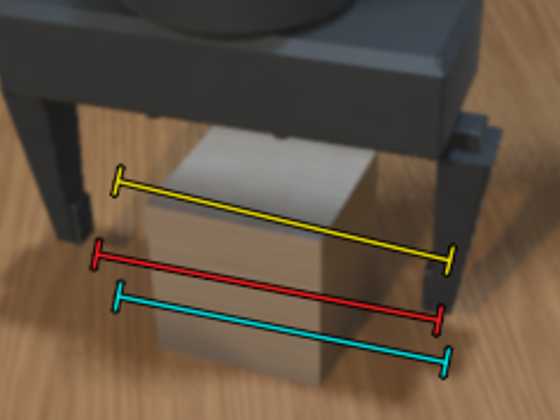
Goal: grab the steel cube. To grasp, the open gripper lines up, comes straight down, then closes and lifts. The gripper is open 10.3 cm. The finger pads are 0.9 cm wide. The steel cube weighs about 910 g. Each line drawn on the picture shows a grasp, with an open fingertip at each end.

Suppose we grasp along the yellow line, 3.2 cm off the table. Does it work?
Yes.
